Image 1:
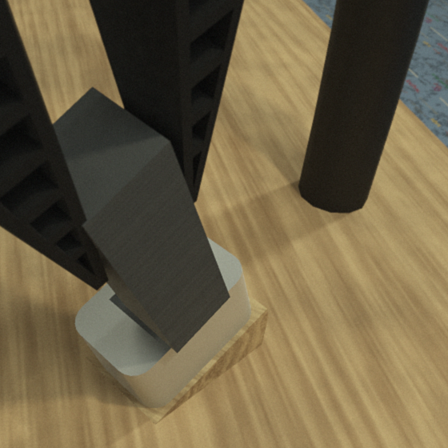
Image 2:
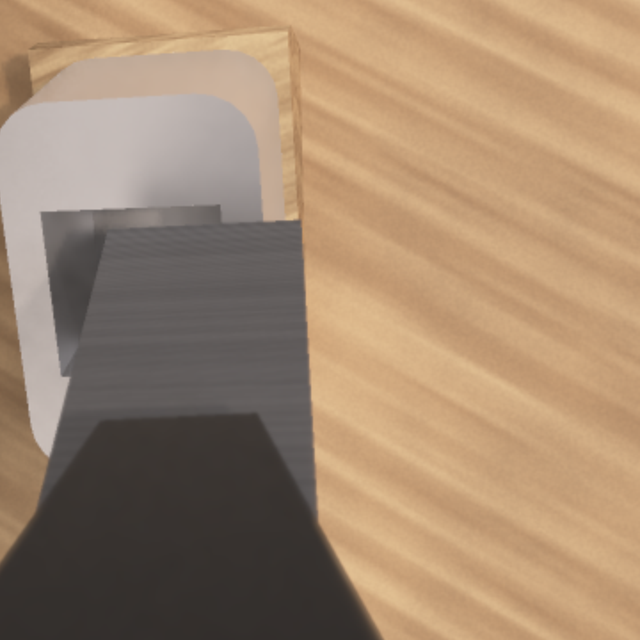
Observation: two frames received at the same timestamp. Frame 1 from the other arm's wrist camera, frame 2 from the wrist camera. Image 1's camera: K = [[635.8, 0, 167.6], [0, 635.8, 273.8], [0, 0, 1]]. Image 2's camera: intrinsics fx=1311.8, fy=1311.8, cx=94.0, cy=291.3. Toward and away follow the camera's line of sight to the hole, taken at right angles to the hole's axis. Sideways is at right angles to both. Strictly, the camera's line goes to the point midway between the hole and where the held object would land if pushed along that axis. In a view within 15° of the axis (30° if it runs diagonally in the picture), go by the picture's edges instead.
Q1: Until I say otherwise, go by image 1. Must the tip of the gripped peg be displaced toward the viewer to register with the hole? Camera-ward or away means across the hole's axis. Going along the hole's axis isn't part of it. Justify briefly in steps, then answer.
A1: Image 1: tip at (177, 301), hole at (158, 294)
Image 2: tip at (210, 309), hole at (137, 294)
Let g be the gap along the axis, d the offset away from image 1's camera, and s the offset to the right in image 1
s ≈ 5.9 mm
In image 1 it looks -5.8 mm out along the axis: 0.55 g + 0.84 d - 0.02 s = -5.8
In image 2 it looks 11.7 mm across the axis (right is positive): -0.99 d - 0.11 s = 11.7
Solving: g = 8.7 mm, d = -12.5 mm
Answer: no

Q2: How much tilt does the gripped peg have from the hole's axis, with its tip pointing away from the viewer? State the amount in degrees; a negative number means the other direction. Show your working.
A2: If it were straight, the gripped peg would be seen about 32° from end-on
It's seen about 25° from end-on
Its tail end leans 32 - 25 = 7° toward the viewer, so its tip points away from the viewer
Answer: 7

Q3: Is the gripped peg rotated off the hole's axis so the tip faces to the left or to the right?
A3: right

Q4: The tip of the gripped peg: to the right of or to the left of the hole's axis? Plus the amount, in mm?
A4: right, 5.9 mm
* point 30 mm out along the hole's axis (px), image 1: (140, 255)
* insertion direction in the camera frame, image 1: [0.21, 0.53, 0.82]
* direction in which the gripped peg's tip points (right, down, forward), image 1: [0.23, 0.40, 0.89]
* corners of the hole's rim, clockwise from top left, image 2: (40, 211), (220, 204), (233, 375), (61, 376)
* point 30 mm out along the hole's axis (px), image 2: (101, 366)
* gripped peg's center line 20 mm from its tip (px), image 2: (204, 372)
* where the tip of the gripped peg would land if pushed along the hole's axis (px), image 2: (216, 290)
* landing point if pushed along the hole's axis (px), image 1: (181, 311)

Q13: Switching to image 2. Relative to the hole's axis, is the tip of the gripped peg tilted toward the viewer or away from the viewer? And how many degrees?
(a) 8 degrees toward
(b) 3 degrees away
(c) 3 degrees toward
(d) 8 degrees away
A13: c

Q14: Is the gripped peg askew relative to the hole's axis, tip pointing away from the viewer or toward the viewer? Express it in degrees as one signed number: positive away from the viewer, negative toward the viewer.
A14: -3
